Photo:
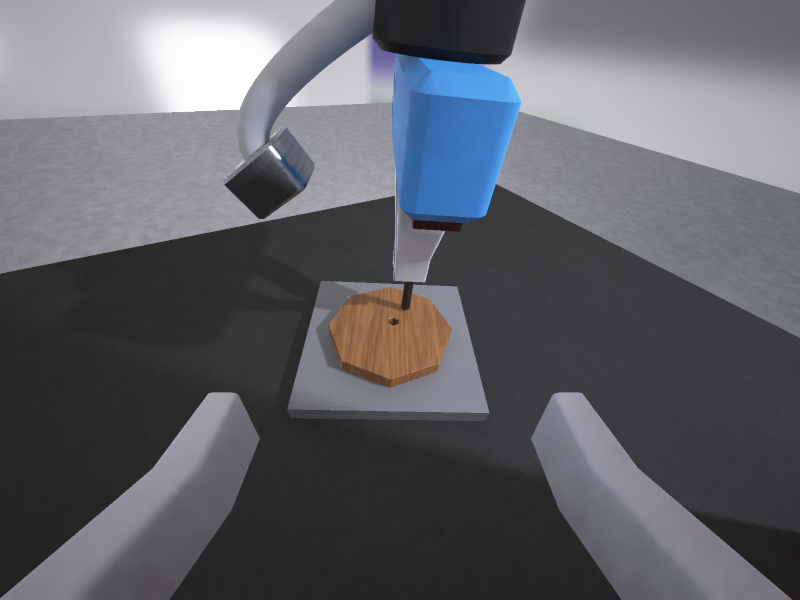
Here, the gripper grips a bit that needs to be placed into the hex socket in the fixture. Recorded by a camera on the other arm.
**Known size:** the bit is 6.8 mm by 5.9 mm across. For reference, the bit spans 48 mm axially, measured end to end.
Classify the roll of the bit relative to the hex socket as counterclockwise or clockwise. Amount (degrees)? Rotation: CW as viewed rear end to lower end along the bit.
Can't tell exactly from this view: somewhere between 8° clockwise and 26° counterclockwise. I'd look again from closer, or from another side.

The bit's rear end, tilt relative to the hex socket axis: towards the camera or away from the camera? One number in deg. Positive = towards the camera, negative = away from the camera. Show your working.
Lower end at [405, 307]
20 mm back along its center line: [408, 286]
If it were straight, that would be at [407, 286]
The difference has a component of 0.1 px away from the camera
At about 0.92 px/mm, that's 0.1 / 0.92 = 0.1 mm
Its rear end leans asin(0.1 / 20) = 0° that way
Answer: 0

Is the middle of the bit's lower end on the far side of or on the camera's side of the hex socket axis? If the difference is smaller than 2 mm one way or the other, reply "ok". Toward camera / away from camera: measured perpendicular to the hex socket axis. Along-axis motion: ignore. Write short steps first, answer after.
Lower end at [405, 307], hex socket at [393, 320]
Gap along the axis ≈ 1.2 mm
Pushed straight in, it lands at [405, 308]
Its miss has a component of 13.2 px away from the camera
Scale that way ≈ 0.98 px/mm
Offset = 13.2 / 0.98 = 13.5 mm
Answer: far side

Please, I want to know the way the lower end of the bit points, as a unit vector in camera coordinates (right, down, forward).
[-0.09, 0.71, 0.69]
